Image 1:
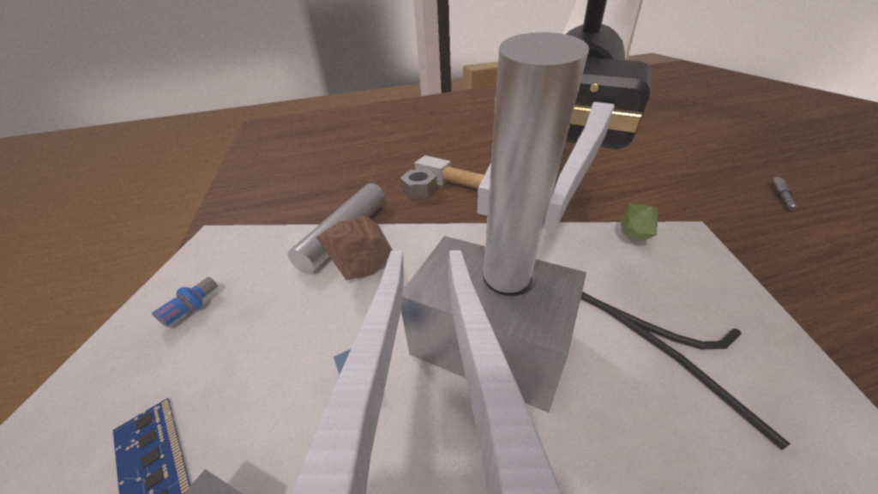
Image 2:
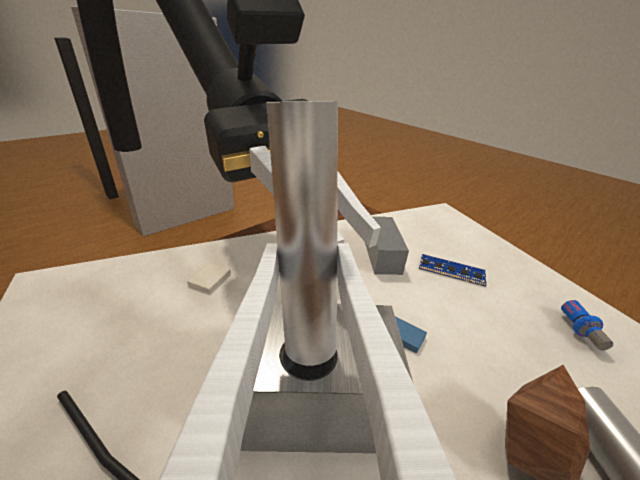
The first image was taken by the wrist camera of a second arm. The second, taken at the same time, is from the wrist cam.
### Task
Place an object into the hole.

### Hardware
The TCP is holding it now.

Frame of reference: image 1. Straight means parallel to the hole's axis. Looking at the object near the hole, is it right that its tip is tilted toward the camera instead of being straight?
No
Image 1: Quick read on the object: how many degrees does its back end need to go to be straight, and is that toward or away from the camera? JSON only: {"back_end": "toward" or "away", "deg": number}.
{"back_end": "away", "deg": 10}
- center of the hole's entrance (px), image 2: (308, 354)
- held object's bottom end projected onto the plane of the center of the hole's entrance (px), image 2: (310, 351)
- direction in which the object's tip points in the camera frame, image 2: [0.02, 0.92, 0.40]
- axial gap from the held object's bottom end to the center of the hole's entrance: 0.0047 m
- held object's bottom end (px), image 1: (507, 272)
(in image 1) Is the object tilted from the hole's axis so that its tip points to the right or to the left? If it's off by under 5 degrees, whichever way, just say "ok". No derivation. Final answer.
ok
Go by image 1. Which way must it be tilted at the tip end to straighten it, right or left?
right
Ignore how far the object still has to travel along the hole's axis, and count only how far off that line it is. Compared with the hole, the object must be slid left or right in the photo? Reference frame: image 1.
Right
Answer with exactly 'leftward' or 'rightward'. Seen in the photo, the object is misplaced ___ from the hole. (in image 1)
leftward
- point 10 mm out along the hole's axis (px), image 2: (309, 342)
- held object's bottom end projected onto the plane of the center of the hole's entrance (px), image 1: (506, 278)
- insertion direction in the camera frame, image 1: [0.05, 0.77, 0.63]
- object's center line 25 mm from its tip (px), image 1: (511, 246)
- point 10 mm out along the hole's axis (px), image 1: (510, 264)
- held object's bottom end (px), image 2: (310, 346)
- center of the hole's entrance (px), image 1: (509, 276)
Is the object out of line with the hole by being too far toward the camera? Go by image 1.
Yes
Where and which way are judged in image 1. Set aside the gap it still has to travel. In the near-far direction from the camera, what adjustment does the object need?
Move it farther from the camera.
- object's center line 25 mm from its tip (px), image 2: (309, 309)
